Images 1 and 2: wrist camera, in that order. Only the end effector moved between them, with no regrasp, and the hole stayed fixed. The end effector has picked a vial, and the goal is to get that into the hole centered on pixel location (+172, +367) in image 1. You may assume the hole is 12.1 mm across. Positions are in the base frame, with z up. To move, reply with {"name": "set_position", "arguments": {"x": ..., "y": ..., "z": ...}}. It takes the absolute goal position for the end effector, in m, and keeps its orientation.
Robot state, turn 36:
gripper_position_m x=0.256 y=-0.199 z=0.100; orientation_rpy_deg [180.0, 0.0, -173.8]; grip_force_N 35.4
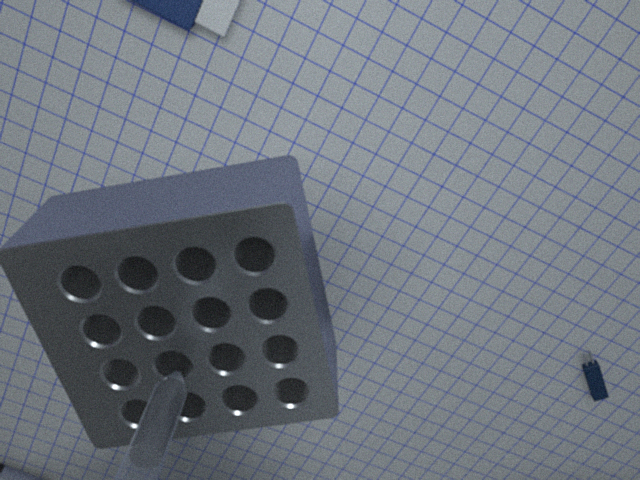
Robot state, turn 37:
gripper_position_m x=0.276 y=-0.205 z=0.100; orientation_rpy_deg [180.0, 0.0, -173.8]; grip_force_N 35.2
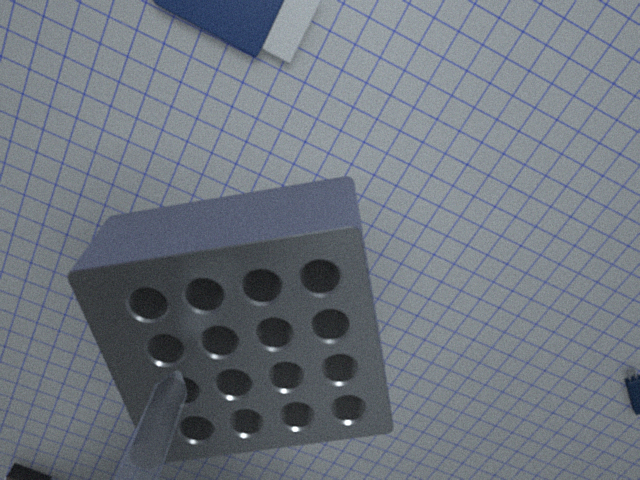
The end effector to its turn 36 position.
{"name": "set_position", "arguments": {"x": 0.256, "y": -0.199, "z": 0.100}}
